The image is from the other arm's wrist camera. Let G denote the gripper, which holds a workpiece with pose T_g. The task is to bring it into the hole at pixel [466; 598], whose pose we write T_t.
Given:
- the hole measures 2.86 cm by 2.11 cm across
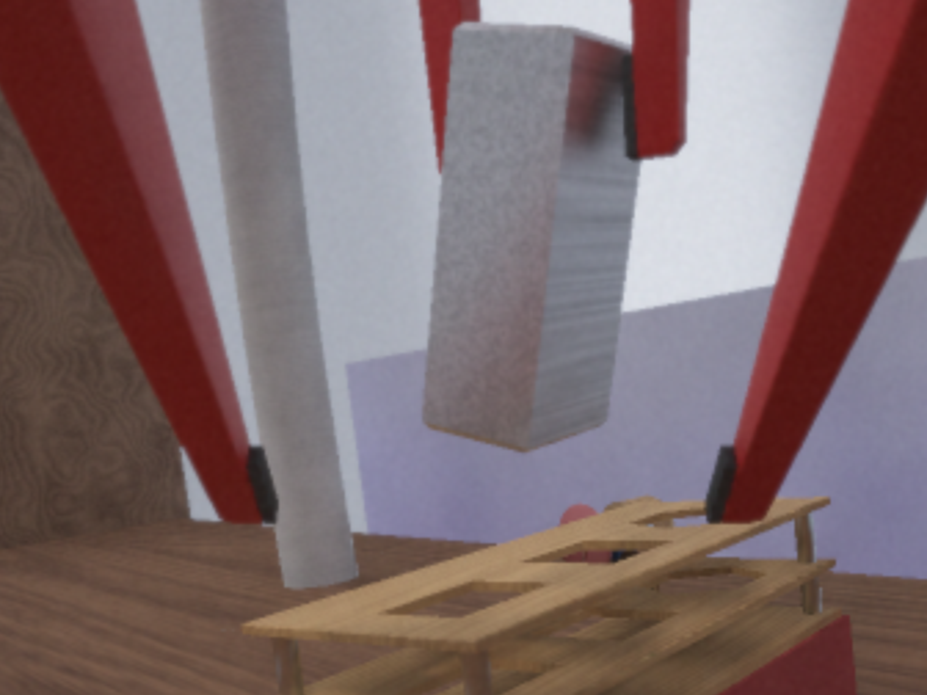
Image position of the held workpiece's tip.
(516, 428)
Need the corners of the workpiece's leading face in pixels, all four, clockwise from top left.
(431, 429), (510, 407), (597, 427), (524, 453)
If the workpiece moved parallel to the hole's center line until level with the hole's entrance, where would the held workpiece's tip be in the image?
(539, 611)
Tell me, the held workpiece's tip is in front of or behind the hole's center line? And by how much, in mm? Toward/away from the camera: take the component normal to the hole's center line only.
Can't tell exactly from this view: probably between 23.0 mm in front and 11.0 mm in front. I'd look again from closer, or from another side.
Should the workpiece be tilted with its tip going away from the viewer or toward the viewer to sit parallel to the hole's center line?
Toward
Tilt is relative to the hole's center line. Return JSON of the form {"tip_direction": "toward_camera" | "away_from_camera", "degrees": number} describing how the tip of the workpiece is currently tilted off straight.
{"tip_direction": "away_from_camera", "degrees": 12}
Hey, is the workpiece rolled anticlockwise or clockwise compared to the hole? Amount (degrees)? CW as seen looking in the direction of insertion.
7 degrees anticlockwise
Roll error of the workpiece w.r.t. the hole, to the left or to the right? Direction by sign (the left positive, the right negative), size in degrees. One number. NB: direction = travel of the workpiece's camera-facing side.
-7
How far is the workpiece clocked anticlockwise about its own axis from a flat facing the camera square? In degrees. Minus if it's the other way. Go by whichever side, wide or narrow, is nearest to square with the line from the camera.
-29
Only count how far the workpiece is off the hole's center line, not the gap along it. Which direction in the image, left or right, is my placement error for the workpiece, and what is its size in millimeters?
Right, 12.9 mm
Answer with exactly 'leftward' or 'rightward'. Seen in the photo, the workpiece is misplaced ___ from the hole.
rightward
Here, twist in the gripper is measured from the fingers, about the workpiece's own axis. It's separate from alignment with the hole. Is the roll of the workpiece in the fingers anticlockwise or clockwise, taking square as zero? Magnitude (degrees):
5 degrees clockwise
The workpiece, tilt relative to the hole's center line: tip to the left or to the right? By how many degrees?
12 degrees left
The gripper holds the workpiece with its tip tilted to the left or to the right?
The tip is tilted to the left.
